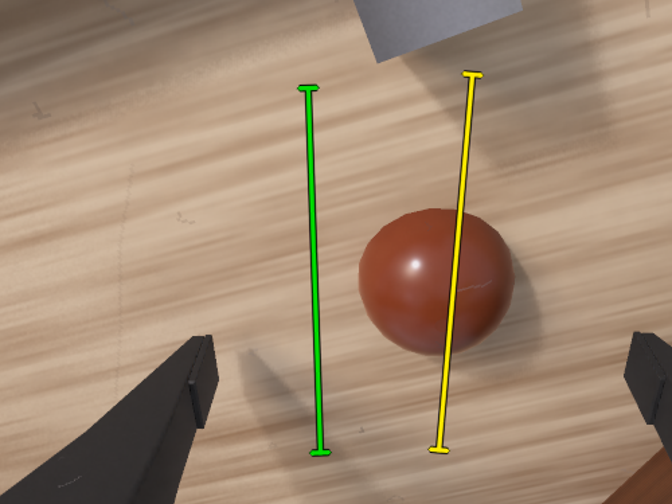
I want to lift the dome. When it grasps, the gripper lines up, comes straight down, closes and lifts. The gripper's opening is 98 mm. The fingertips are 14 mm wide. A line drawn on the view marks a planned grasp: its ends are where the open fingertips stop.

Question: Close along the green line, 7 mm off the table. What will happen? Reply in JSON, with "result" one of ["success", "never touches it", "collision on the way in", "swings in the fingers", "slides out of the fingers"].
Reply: {"result": "never touches it"}
